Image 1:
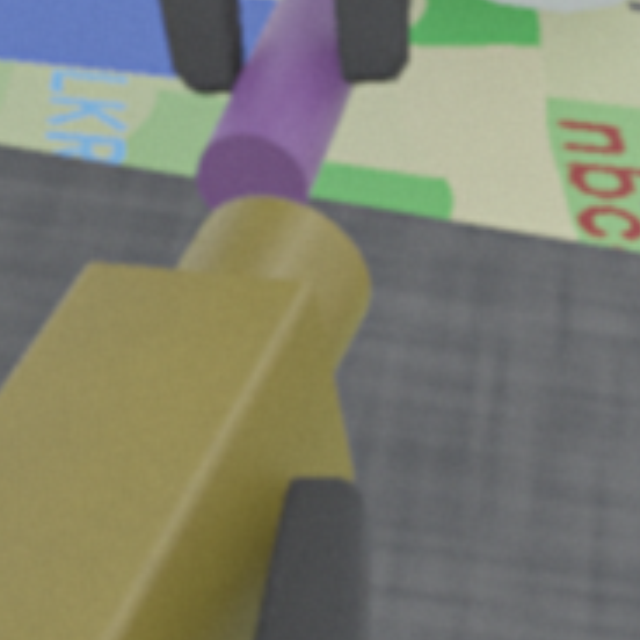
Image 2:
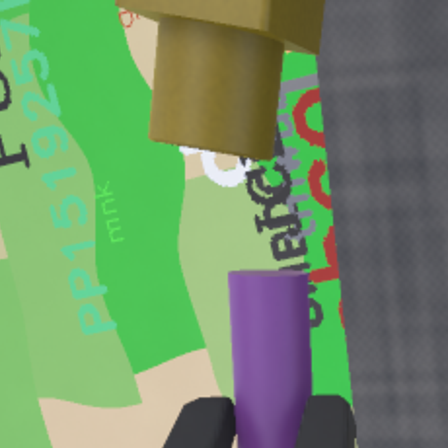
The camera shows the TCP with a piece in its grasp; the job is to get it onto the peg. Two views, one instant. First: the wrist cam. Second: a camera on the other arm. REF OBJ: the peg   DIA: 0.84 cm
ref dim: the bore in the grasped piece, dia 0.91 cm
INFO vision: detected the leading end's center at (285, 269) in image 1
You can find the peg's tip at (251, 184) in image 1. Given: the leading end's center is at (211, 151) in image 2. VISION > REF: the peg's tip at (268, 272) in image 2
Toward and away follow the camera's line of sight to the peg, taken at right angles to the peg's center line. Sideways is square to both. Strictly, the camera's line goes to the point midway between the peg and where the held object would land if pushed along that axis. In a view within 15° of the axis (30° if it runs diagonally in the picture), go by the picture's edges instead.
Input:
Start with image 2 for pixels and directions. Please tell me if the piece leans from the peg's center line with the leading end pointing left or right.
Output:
left
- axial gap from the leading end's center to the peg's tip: 1.28 cm
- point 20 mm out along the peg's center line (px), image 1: (185, 329)
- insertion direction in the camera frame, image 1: [0.02, -0.64, 0.77]
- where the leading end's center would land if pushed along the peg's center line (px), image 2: (217, 271)
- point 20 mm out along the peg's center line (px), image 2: (259, 83)
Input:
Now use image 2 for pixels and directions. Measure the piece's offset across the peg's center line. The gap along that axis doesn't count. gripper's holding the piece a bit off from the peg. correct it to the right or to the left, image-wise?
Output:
to the right
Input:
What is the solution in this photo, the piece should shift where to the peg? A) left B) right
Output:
B
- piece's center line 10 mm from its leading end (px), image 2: (220, 55)
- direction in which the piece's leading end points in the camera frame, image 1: [0.15, -0.68, 0.72]
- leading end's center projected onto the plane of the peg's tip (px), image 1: (322, 178)
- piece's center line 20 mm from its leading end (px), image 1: (181, 448)
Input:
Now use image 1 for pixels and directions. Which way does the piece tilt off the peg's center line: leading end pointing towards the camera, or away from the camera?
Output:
towards
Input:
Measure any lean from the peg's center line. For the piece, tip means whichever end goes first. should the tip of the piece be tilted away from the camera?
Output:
yes
